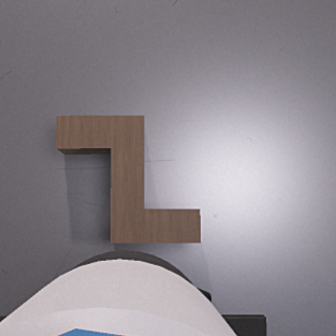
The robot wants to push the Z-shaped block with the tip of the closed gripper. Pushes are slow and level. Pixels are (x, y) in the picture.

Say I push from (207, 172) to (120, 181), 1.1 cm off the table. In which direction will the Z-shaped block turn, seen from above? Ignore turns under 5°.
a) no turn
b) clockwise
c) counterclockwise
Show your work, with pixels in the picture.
In the picture, it goes mostly left.
The center of mass is at (128, 179).
The push's line passes through the center of mass.
Pushing left, through the center of mass, slides it with almost no turn.
Answer: a
